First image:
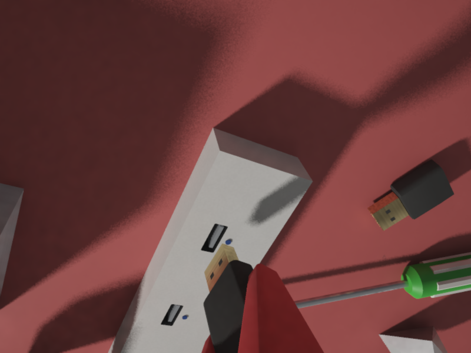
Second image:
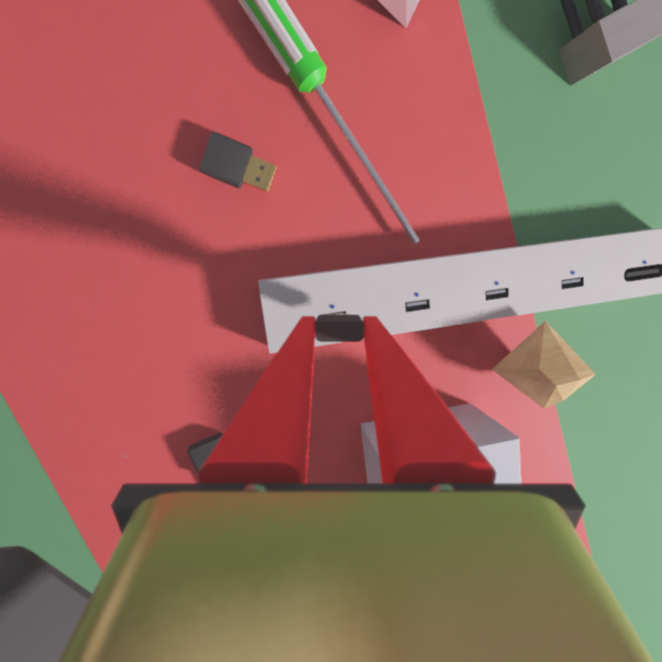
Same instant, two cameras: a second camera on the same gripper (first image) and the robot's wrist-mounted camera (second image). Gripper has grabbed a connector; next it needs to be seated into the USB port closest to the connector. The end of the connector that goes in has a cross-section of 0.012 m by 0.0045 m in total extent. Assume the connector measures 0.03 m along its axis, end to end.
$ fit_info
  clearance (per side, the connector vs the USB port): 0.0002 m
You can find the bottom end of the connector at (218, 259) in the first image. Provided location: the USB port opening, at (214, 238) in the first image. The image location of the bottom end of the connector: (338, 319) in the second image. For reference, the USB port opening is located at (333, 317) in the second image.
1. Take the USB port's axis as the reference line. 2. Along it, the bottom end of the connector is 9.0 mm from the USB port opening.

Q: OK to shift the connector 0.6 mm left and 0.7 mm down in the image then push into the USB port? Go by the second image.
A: No. Tilt the connector's tail end 9 degrees right, pivoting on its leading end. Turn it 7 degrees counterclockwise, as seen from its tail end. Then make that move, and slide it straight in.
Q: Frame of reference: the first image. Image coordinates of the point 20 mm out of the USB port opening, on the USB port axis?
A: (223, 284)
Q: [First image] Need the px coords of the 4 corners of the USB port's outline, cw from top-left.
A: (214, 223), (228, 226), (213, 253), (200, 250)
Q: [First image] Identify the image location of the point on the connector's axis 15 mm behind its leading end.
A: (229, 292)
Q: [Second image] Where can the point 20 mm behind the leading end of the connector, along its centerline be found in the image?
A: (339, 326)
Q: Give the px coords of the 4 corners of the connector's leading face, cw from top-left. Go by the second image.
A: (324, 313), (351, 313), (351, 324), (324, 324)
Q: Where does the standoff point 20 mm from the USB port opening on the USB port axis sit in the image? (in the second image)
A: (341, 324)
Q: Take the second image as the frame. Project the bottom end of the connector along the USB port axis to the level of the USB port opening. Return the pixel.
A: (334, 316)
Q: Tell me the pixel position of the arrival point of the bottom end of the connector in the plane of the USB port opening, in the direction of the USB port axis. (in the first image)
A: (215, 240)
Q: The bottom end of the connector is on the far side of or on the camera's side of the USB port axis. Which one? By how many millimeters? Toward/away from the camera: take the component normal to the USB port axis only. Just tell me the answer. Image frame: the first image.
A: 0.9 mm to the far side
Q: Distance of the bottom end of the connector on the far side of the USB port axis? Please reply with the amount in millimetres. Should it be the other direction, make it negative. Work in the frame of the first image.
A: +0.9
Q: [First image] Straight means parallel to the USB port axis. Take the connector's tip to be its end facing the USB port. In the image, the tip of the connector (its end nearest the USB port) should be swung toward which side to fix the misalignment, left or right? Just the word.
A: right
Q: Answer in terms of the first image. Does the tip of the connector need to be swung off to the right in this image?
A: Yes.
